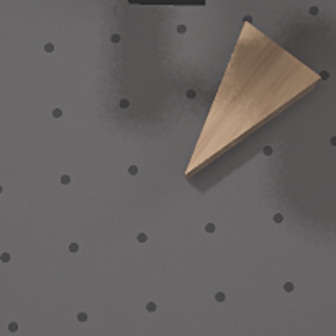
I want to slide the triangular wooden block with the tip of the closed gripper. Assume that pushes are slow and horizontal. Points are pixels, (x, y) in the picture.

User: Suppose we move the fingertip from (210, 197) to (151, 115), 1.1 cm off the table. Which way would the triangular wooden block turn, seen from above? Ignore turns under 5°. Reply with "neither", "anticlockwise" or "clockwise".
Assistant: clockwise
